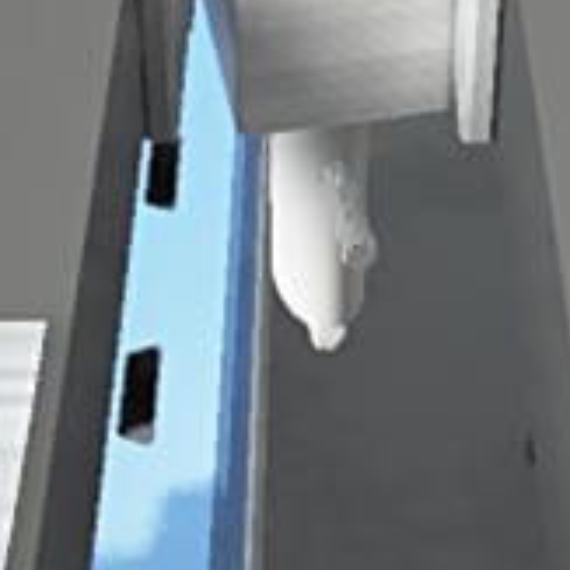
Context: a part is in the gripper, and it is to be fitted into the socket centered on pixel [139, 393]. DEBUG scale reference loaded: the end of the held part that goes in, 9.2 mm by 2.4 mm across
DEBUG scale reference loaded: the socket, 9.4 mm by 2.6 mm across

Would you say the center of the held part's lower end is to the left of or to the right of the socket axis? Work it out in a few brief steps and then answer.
Bottom at (318,323), socket at (139,393)
Gap along the axis ≈ 4.5 mm
Pushed straight in, it lands at (318,363)
Its miss has a component of 179.9 px to the right
Scale that way ≈ 12.83 px/mm
Offset = 179.9 / 12.83 = 14.0 mm
Final answer: Right
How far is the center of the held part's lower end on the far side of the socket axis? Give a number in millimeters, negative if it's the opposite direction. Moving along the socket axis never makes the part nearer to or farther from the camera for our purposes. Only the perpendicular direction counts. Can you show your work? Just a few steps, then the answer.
Bottom at (318,323), socket at (139,393)
Gap along the axis ≈ 4.5 mm
Pushed straight in, it lands at (318,363)
Its miss has a component of 19.1 px further from the camera
Scale that way ≈ 10.16 px/mm
Offset = 19.1 / 10.16 = 1.9 mm
Final answer: 1.9
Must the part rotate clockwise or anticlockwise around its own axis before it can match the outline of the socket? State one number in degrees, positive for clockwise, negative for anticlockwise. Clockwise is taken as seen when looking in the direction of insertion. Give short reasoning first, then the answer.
Across its bottom, its midline runs from (309,325) to (327,322)
Matched to the socket, that would run from (309,323) to (327,323)
So it's rolled about 12° anticlockwise
Final answer: 12
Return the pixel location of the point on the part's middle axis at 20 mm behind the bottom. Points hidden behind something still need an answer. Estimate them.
(318,127)
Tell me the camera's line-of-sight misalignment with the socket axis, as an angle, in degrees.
41
